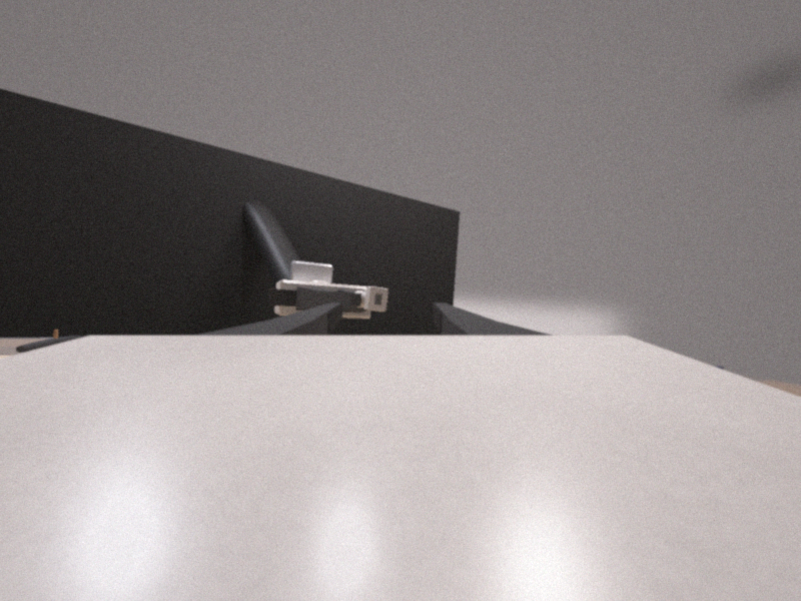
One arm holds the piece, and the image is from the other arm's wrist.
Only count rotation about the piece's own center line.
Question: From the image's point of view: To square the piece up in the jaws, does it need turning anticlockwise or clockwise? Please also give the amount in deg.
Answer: 4.0° anticlockwise

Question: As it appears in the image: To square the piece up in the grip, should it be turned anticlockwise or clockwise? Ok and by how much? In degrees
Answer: 4.0° anticlockwise
